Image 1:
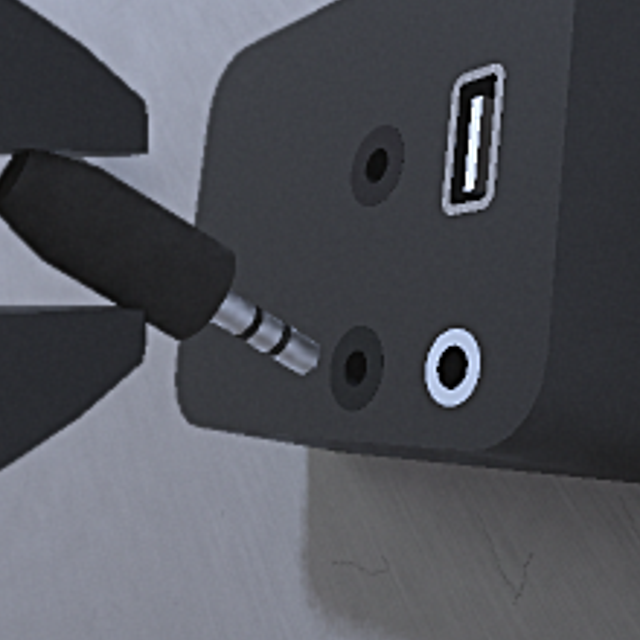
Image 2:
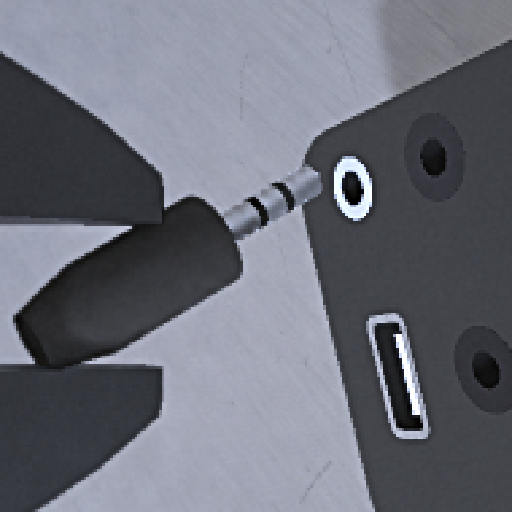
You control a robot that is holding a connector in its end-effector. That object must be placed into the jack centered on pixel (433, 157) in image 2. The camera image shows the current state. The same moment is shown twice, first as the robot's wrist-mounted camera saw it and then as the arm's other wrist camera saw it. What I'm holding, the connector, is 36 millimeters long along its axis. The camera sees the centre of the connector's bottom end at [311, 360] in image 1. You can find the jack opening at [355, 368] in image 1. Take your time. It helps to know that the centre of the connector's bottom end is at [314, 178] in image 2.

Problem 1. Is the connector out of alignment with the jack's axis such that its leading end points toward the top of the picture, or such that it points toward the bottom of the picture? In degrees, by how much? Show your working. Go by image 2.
Leading end at [314, 178]
30 mm back along its center line: [84, 313]
If it were straight, that would be at [54, 226]
The difference has a component of 91.1 px toward the bottom of the picture
At about 9.94 px/mm, that's 91.1 / 9.94 = 9.2 mm
Its rear end leans asin(9.2 / 30) = 18° that way, so its leading end points toward the top of the picture
=> up, 18°
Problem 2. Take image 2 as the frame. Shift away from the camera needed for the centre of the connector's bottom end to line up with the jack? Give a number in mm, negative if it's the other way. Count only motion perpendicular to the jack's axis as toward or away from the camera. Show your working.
Image 2: leading end at [314, 178], jack at [433, 157]
Image 1: leading end at [311, 360], jack at [355, 368]
Let g be the gap along the axis, d the offset away from image 2's camera, and s the offset downward in image 2
s ≈ -0.2 mm
In image 2 it looks 12.1 mm out along the axis: 0.79 g + 0.62 d = 12.1
In image 1 it looks 4.2 mm out along the axis: 0.82 g - 0.57 d = 4.2
Solving: g = 9.9 mm, d = 6.9 mm
=> -6.9
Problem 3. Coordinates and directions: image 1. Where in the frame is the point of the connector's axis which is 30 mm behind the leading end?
[65, 210]
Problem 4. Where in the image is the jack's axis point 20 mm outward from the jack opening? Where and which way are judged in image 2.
[265, 188]
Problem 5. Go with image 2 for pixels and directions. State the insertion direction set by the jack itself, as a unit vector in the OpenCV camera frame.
[0.94, -0.19, 0.27]
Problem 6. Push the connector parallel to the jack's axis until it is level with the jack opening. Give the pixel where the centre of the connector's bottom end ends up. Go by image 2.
[392, 163]
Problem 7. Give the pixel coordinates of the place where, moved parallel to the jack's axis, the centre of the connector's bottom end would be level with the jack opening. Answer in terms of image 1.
[395, 377]
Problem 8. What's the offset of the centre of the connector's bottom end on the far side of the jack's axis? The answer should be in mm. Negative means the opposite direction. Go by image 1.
-6.9
